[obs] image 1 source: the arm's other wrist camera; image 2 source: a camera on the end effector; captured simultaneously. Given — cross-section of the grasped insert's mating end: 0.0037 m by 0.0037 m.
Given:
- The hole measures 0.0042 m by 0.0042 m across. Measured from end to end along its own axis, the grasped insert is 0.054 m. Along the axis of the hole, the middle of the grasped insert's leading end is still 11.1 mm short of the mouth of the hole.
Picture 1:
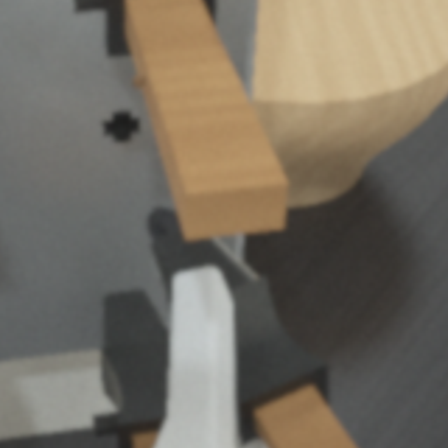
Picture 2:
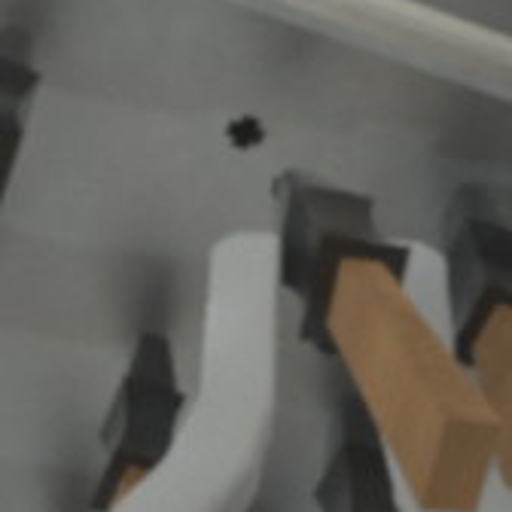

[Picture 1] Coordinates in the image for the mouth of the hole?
[121, 126]
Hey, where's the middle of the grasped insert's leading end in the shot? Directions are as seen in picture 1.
[156, 213]
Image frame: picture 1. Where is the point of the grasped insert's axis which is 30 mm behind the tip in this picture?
[295, 425]
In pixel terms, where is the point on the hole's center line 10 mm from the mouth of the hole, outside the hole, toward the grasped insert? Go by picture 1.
[137, 180]
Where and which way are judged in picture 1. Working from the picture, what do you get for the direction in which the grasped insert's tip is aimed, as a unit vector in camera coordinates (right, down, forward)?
[-0.41, -0.67, 0.63]
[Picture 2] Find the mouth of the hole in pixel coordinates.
[245, 132]
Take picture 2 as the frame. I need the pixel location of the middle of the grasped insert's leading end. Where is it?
[286, 181]
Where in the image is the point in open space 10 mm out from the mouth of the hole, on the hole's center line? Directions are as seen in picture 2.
[245, 179]
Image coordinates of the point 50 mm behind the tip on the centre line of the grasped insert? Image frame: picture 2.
[439, 431]
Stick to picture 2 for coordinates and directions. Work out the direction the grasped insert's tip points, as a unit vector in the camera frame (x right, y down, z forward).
[-0.17, -0.33, 0.93]
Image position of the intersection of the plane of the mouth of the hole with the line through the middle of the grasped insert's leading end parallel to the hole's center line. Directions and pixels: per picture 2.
[283, 129]
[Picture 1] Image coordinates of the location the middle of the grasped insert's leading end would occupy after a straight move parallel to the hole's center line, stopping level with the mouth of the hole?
[138, 152]
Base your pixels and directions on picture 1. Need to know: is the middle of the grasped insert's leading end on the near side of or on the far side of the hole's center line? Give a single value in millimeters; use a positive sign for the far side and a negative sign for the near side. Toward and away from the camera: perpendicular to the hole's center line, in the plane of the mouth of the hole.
4
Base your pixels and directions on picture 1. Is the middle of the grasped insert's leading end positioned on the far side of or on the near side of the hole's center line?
far side
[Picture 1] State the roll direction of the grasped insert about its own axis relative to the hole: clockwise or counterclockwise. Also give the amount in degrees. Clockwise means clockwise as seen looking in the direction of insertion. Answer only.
counterclockwise, 9°
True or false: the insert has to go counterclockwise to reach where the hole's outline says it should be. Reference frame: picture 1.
False.
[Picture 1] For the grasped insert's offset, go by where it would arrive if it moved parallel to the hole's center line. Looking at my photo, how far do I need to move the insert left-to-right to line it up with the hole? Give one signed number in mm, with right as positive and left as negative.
-1 mm
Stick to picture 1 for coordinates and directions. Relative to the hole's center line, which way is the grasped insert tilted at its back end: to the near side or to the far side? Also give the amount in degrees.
far side, 8°
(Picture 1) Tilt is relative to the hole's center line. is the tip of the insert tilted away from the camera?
no
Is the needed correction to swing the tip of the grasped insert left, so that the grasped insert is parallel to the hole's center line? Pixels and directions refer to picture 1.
no
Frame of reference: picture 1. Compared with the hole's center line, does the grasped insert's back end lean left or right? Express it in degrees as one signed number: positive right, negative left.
13
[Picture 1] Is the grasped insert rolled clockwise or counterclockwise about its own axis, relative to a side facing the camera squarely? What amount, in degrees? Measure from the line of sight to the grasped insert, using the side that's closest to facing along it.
clockwise, 16°
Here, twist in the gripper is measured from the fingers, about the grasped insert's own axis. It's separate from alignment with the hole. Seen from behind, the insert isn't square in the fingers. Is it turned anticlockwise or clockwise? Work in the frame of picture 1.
clockwise
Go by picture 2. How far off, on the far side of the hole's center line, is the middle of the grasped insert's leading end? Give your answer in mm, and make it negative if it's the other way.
0
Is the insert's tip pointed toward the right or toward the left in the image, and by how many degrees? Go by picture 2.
Toward the left, 10°
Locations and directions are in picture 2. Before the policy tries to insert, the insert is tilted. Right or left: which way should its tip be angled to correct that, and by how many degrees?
Right, 10 degrees
